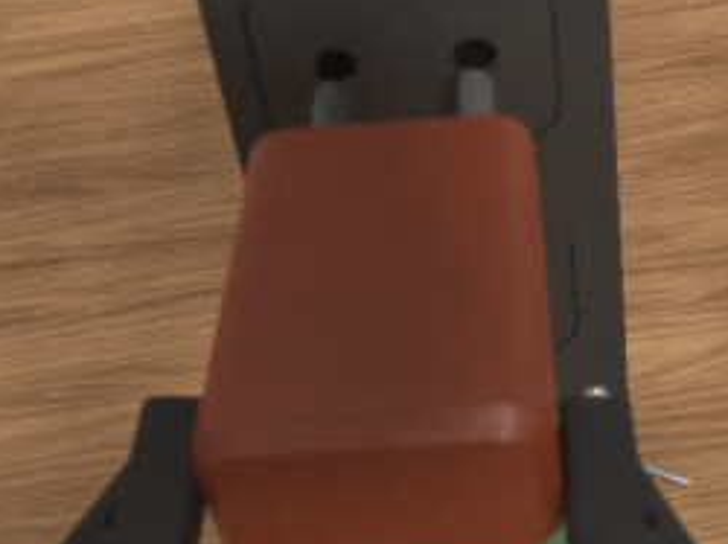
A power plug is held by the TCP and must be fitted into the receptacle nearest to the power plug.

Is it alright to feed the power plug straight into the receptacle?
Yes. It's lined up and straight, so guide it straight in.
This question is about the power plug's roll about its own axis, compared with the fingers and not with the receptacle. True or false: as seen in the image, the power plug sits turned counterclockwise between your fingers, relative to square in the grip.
True
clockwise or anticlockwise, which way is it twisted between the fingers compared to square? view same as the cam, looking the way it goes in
anticlockwise
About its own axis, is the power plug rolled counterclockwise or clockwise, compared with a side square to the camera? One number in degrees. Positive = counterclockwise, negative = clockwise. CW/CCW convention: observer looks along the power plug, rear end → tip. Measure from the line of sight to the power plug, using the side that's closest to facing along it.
9
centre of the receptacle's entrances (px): (405, 62)
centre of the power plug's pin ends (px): (403, 85)
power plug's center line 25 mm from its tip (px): (395, 229)
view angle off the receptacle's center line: 40°
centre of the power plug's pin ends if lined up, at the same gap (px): (403, 86)
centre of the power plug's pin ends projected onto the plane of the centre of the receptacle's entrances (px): (404, 62)
